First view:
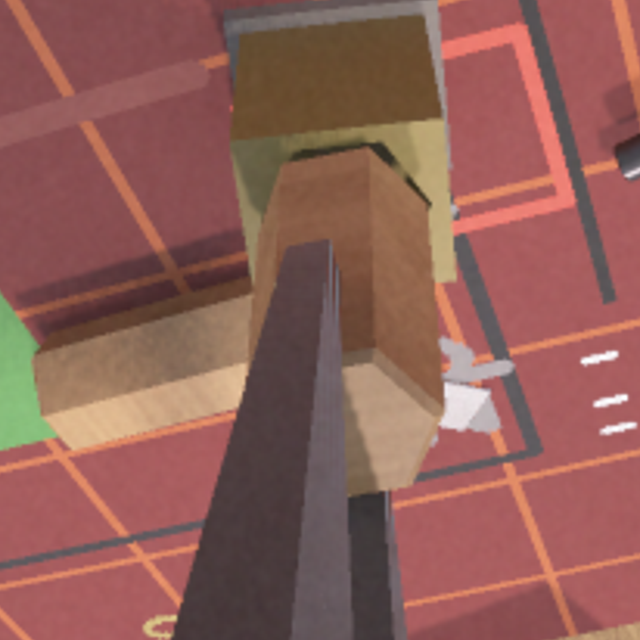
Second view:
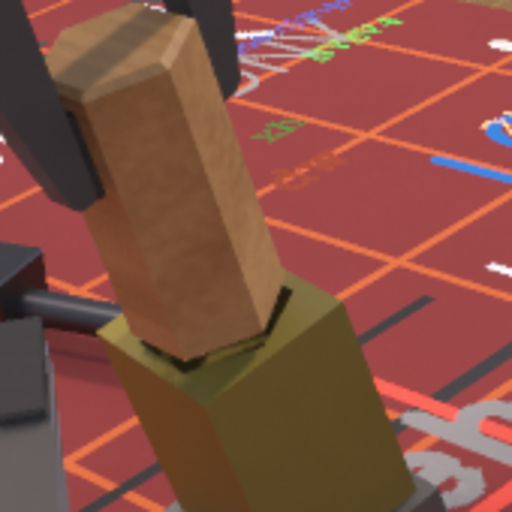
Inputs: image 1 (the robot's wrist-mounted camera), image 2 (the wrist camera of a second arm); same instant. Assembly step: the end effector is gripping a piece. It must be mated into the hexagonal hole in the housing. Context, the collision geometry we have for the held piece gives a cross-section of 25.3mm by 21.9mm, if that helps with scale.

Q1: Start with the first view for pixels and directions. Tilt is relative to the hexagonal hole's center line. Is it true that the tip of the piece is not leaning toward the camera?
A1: No
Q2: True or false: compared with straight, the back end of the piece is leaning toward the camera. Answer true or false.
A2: false
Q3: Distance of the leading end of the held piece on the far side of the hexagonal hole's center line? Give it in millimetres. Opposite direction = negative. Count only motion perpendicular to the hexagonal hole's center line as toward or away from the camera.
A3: -0.7
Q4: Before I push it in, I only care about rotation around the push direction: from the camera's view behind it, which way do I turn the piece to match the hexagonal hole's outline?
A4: Clockwise
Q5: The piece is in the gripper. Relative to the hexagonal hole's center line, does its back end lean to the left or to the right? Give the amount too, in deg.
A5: 1° left
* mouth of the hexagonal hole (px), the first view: (346, 212)
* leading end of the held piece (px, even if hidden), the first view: (341, 215)
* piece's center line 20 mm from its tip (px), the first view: (342, 292)
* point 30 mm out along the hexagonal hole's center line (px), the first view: (351, 324)
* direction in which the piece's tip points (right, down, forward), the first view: [0.00, -0.62, 0.79]
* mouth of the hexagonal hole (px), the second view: (215, 317)
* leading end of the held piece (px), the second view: (210, 311)
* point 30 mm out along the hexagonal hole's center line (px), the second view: (149, 167)
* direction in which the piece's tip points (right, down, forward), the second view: [0.35, 0.78, 0.51]
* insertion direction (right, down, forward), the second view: [0.39, 0.77, 0.50]
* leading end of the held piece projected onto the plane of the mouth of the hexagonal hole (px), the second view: (214, 321)
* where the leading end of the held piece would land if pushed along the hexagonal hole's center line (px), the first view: (341, 208)
